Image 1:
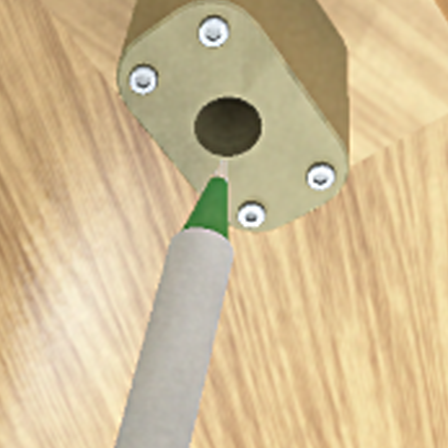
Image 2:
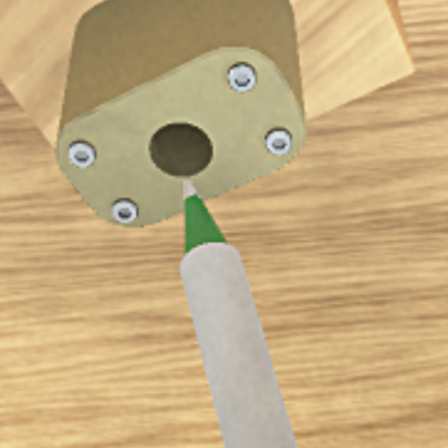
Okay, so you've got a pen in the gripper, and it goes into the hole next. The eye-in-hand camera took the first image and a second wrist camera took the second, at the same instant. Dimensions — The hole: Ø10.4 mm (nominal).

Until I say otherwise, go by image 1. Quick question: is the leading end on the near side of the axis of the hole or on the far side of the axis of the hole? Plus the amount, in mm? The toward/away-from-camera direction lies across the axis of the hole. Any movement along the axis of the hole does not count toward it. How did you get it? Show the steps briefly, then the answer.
Image 1: leading end at (223, 162), hole at (227, 127)
Image 2: leading end at (187, 181), hole at (181, 150)
Let g be the gap along the axis, d the offset away from image 1's camera, and s the offset to the right in image 1
s ≈ 0.0 mm
In image 1 it looks 5.1 mm out along the axis: 0.5 g + 0.87 d = 5.1
In image 2 it looks 1.2 mm across the axis (right is positive): 0.99 d + 0.15 s = 1.2
Solving: g = 8.1 mm, d = 1.2 mm
Final answer: 1.2 mm to the far side
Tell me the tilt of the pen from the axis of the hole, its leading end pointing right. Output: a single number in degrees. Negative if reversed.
5
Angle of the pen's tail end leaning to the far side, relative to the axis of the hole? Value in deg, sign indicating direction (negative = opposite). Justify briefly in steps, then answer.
Leading end at (223, 162)
30 mm back along its center line: (185, 315)
If it were straight, that would be at (207, 283)
The difference has a component of 38.9 px to the far side
At about 5.85 px/mm, that's 38.9 / 5.85 = 6.6 mm
Its tail end leans asin(6.6 / 30) = 13° that way, so its leading end points to the near side
Final answer: 13
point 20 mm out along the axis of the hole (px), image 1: (218, 198)
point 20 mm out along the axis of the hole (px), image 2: (178, 227)
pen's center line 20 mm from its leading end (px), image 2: (213, 274)
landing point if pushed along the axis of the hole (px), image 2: (188, 151)
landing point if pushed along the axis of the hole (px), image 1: (227, 134)
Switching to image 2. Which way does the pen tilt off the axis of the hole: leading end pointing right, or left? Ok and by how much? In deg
12° left
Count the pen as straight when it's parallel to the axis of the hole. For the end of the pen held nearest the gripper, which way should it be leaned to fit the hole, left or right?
left
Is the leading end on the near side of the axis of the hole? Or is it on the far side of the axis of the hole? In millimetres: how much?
0.2 mm to the far side
